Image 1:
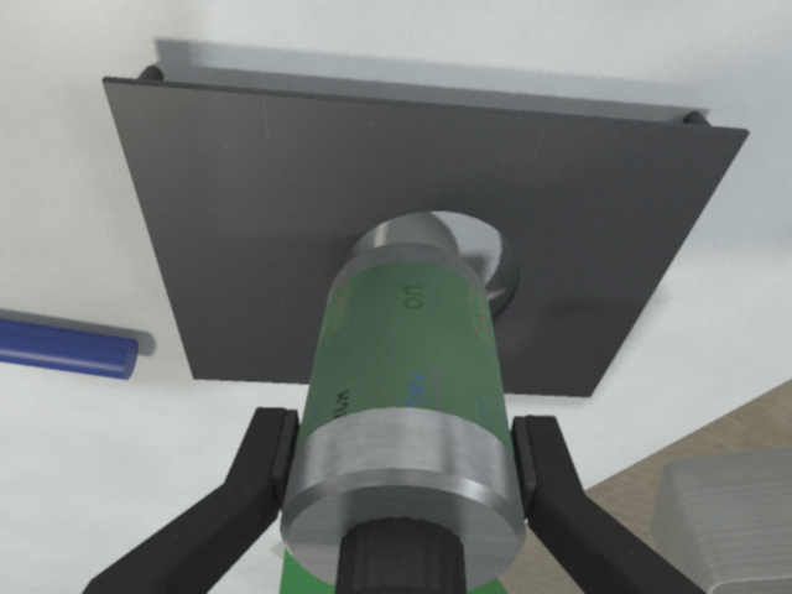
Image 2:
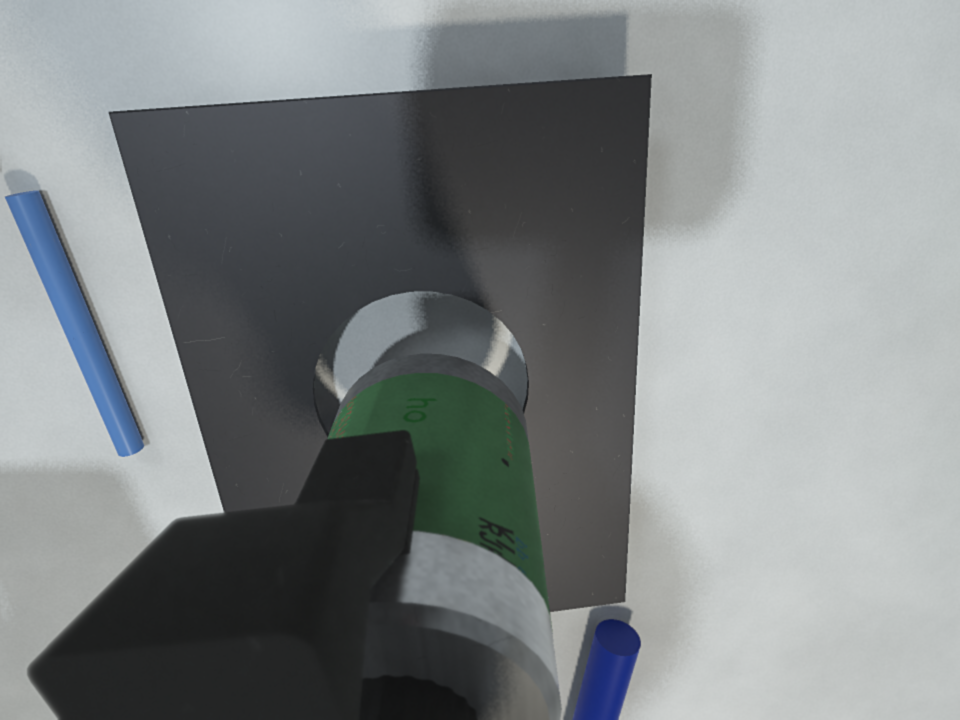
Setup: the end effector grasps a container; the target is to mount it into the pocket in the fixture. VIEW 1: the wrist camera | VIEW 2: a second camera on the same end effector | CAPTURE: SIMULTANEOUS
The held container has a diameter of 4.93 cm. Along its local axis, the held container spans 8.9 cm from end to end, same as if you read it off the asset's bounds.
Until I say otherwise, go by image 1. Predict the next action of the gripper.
Tilt the container's tail end 7 degrees farther from the camera, pivoting on its leading end. Move the container 7.5 mm right. Then guide it straight in.
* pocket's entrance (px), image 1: [430, 284]
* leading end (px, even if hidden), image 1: [407, 305]
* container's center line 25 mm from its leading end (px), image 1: [406, 362]
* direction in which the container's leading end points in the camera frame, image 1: [0.03, -0.62, 0.79]
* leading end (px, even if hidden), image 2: [432, 434]
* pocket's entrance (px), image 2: [423, 393]
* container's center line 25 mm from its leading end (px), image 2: [424, 498]
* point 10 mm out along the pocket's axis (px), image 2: [424, 412]
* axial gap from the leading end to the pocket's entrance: 8.9 mm
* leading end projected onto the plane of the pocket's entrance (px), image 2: [430, 417]
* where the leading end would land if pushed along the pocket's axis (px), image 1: [407, 285]
